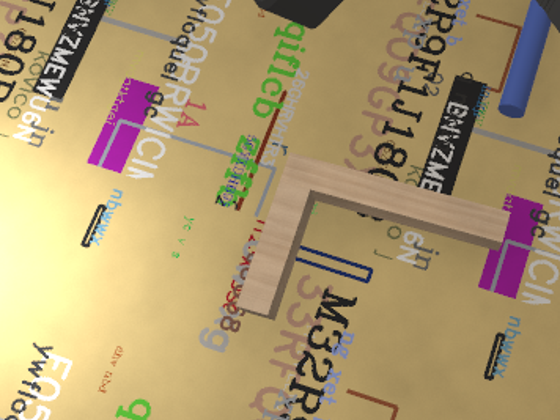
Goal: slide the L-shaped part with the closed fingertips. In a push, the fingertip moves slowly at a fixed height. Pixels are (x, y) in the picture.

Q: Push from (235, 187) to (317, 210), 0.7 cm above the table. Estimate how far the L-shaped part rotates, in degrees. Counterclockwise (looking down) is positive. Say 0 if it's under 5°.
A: 0
